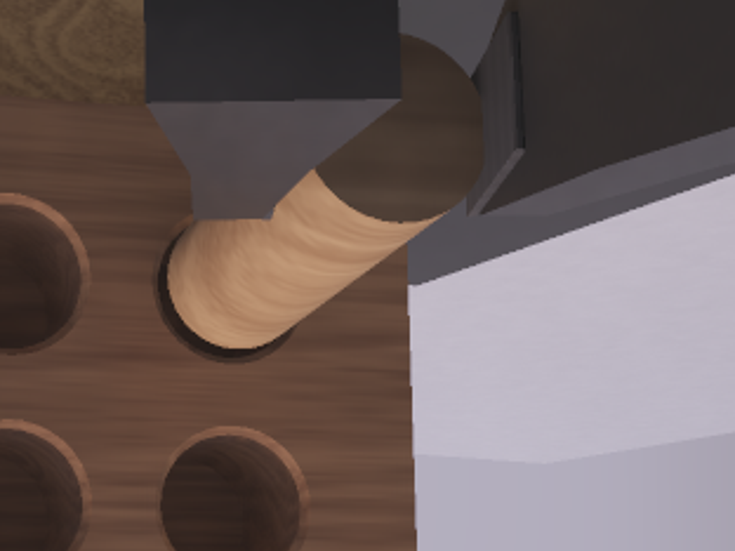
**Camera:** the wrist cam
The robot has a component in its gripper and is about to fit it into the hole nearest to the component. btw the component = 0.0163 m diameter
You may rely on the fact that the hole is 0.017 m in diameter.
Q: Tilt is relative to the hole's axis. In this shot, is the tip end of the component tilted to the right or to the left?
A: It's tilted to the right.

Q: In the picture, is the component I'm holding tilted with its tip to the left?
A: No

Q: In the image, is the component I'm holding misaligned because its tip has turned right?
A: Yes
